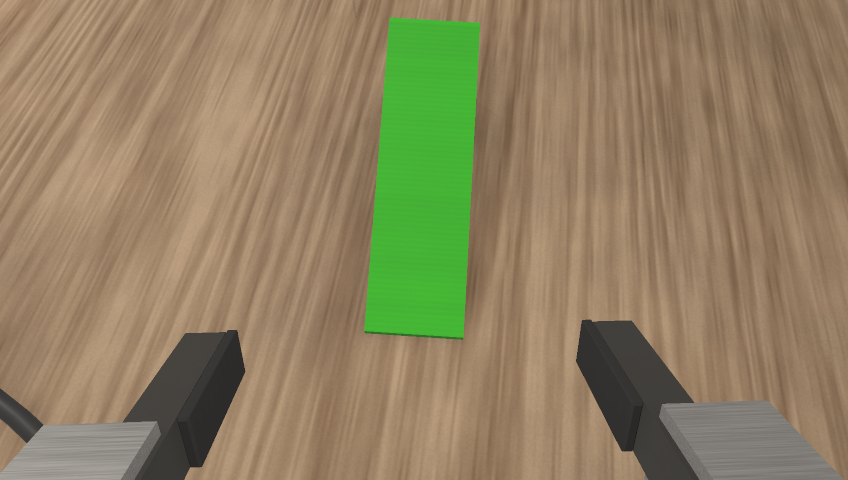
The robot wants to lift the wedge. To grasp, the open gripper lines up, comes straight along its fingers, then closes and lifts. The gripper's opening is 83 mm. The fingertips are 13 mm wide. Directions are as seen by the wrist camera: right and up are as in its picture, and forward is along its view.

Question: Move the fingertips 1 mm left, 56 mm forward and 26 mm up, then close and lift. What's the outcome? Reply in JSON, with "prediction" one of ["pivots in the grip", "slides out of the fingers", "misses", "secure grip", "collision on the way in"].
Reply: {"prediction": "secure grip"}

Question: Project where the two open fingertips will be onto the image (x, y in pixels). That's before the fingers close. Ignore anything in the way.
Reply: [297, 243] and [526, 237]

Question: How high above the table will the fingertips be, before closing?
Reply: 14 mm

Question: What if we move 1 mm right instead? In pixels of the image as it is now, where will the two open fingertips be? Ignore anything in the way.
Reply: [245, 350] and [581, 340]
